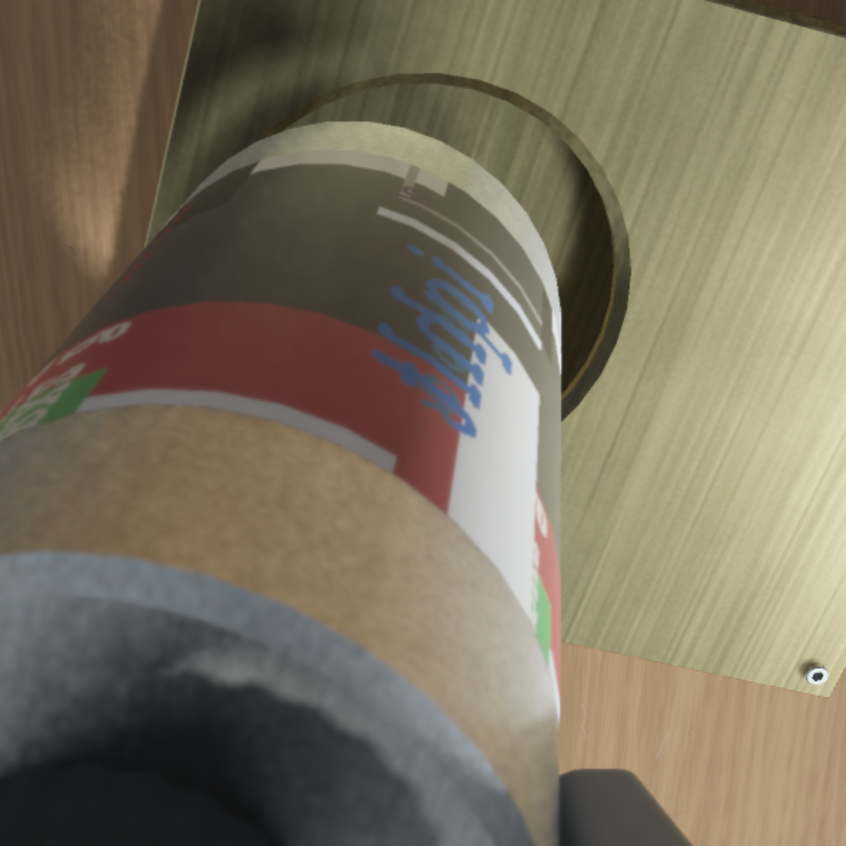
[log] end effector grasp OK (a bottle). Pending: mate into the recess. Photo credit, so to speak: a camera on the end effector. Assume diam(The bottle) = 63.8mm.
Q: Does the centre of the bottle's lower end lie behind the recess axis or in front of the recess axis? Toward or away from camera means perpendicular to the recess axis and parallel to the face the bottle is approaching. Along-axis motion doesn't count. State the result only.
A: in front

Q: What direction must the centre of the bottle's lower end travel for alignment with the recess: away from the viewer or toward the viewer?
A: away

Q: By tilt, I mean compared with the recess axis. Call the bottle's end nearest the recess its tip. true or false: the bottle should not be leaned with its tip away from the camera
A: true

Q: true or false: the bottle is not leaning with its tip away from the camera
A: false

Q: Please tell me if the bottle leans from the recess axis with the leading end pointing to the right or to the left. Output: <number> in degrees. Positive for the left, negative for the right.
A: -11

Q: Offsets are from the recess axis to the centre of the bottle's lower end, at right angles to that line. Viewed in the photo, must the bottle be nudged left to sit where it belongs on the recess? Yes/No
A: No

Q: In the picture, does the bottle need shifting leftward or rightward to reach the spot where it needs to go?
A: It needs shifting rightward.
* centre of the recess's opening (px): [410, 294]
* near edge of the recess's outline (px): [367, 92]
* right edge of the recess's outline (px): [617, 246]
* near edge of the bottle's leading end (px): [312, 135]
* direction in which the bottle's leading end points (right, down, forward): [0.20, -0.44, 0.88]
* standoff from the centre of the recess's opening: 15.8 mm
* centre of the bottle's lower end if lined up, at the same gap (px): [420, 330]
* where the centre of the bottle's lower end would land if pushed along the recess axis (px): [347, 284]
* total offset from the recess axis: 10.8 mm
